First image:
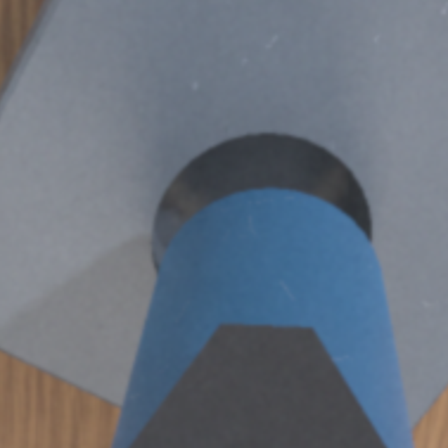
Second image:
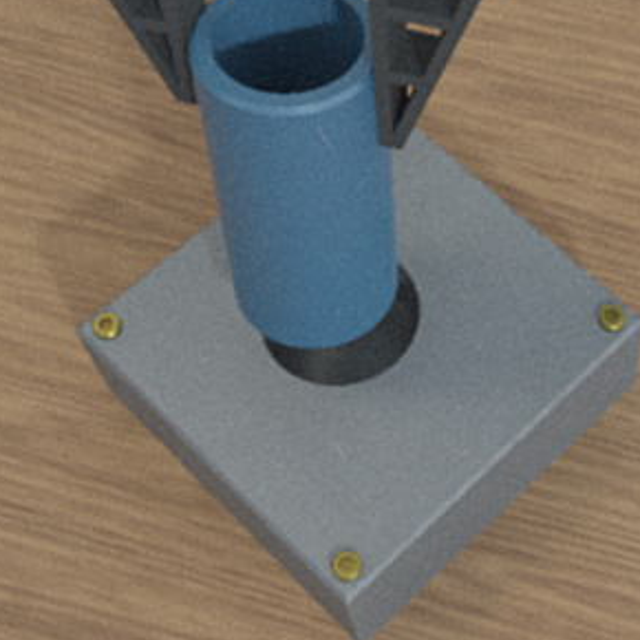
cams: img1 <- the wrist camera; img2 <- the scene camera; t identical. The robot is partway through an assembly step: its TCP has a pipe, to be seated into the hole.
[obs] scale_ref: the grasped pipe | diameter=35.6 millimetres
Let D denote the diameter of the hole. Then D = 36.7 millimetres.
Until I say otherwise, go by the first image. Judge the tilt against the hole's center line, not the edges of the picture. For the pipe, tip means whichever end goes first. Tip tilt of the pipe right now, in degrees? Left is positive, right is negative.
-7°
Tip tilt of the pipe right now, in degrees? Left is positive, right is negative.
-7°
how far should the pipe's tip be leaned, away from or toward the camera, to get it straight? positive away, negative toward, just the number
-3°
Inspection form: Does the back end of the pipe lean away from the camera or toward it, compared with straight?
The back end leans 3° toward the camera.
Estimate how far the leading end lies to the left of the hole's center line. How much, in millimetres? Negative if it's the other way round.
1.4
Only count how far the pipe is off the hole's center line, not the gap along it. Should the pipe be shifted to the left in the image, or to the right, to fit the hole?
It should be shifted to the right.
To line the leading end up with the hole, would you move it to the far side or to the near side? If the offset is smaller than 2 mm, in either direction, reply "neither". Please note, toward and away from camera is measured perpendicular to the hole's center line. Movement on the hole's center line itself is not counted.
near side
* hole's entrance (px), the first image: (261, 241)
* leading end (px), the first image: (268, 297)
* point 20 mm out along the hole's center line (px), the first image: (276, 291)
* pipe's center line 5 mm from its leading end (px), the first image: (268, 311)
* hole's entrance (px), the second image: (339, 312)
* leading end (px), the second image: (316, 280)
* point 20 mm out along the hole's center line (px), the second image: (330, 271)
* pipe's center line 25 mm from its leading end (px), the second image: (308, 210)
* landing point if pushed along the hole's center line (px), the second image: (323, 307)
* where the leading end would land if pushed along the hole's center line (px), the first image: (259, 264)
